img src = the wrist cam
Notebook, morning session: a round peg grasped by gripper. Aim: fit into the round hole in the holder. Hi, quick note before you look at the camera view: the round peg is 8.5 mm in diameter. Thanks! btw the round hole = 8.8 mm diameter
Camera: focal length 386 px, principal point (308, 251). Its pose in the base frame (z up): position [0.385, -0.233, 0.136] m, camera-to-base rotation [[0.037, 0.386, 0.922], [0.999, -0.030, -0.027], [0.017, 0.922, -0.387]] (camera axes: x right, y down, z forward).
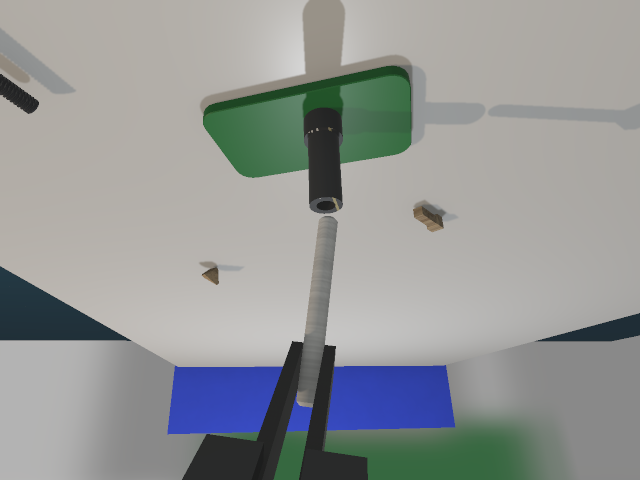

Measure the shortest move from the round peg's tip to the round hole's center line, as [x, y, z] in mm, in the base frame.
[2.8, -0.9, 0.0]

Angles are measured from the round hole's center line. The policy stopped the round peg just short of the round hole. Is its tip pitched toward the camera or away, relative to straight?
Its tip is pitched toward the camera.

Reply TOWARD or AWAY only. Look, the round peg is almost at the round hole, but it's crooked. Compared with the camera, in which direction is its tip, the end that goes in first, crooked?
TOWARD

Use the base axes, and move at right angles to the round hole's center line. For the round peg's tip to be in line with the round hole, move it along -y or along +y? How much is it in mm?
-y, 1 mm

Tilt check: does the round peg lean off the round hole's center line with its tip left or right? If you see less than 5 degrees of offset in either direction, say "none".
Right

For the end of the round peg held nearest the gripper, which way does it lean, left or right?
left

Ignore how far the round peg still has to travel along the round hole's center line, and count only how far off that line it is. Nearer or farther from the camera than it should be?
nearer

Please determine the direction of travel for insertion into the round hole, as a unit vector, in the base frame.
[0.00, 0.00, -1.00]
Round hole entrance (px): (326, 205)
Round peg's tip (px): (328, 218)
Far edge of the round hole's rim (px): (326, 210)
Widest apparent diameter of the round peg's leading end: 12 px
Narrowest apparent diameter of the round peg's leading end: 5 px
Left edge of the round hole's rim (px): (316, 206)
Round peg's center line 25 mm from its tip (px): (322, 272)
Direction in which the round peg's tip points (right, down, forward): [0.12, -0.93, 0.34]
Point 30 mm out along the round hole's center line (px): (328, 266)
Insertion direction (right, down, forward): [-0.02, -0.92, 0.39]
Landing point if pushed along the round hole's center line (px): (327, 202)
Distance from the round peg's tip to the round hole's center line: 3 mm
